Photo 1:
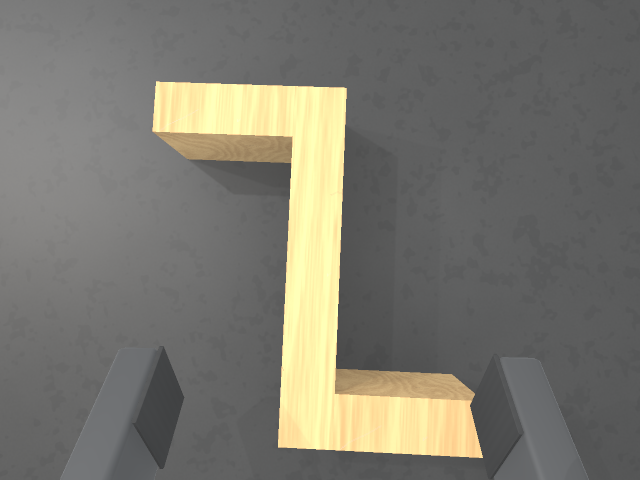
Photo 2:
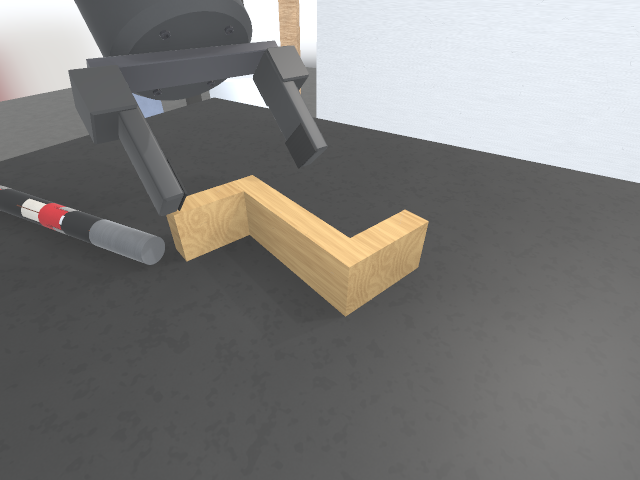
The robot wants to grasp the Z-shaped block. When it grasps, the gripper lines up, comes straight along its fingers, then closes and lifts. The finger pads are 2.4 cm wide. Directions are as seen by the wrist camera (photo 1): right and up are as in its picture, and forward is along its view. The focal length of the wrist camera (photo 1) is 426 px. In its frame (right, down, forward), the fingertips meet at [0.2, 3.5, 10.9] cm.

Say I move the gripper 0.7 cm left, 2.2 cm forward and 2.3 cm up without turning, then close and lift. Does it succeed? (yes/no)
yes

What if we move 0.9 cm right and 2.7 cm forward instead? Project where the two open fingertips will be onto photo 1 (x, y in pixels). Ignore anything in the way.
[231, 346] and [475, 352]
